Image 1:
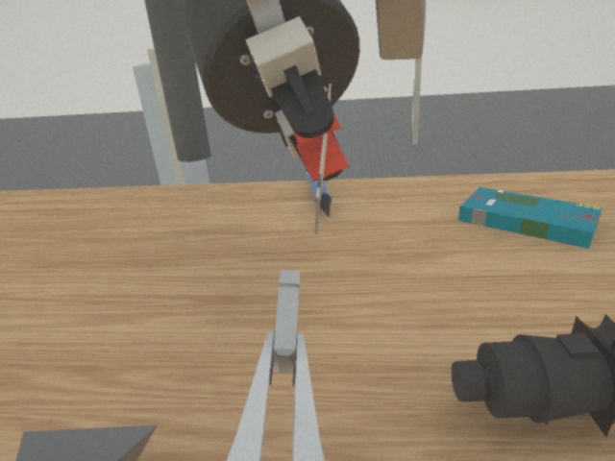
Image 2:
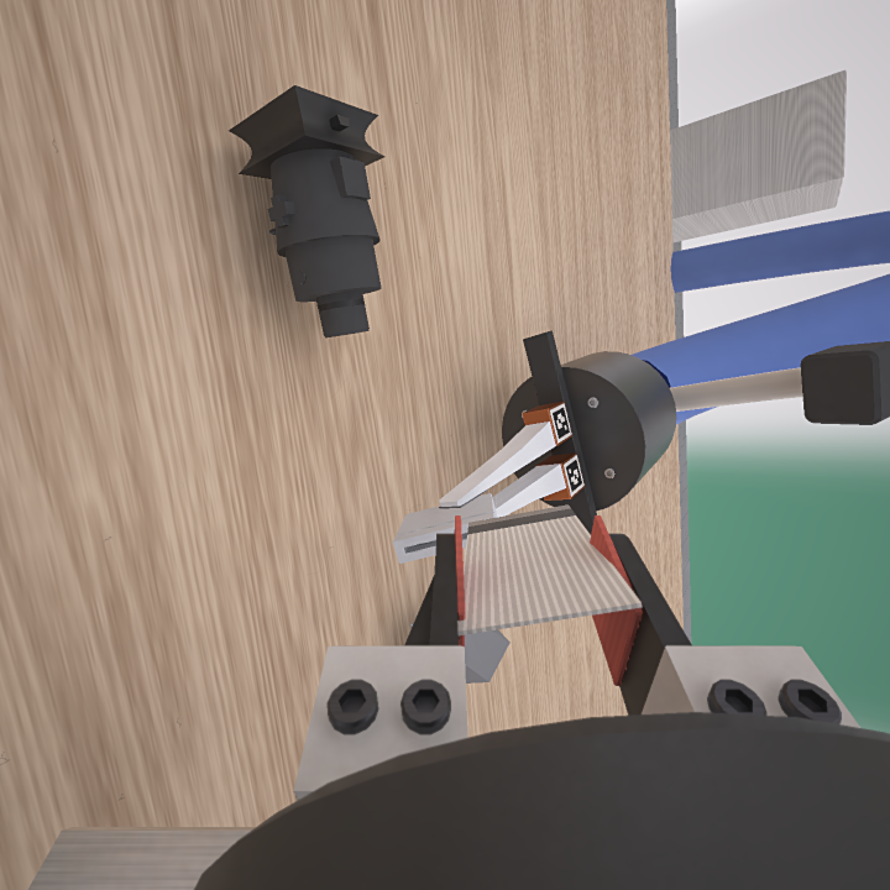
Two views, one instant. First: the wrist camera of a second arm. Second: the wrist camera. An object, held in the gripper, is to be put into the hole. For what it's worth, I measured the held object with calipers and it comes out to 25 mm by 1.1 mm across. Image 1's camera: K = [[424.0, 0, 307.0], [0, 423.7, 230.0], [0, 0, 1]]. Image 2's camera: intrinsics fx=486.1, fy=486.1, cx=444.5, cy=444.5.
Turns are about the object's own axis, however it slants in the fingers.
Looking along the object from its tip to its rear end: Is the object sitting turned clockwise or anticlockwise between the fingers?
clockwise

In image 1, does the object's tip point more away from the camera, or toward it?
toward

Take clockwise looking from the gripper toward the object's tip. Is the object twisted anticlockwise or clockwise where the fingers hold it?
anticlockwise

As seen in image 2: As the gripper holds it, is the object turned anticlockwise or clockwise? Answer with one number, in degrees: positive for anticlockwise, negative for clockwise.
12

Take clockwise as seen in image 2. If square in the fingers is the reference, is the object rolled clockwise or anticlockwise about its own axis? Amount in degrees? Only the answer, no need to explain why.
anticlockwise, 12 deg
